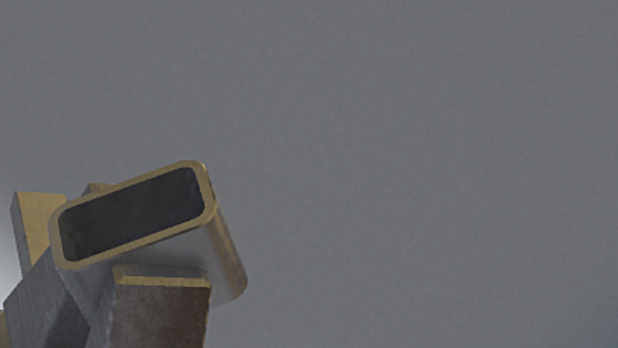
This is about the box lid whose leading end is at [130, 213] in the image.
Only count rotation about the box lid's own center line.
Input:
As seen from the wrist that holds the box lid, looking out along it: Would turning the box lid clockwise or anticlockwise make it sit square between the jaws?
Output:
clockwise

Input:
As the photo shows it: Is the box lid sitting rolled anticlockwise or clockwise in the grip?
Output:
clockwise
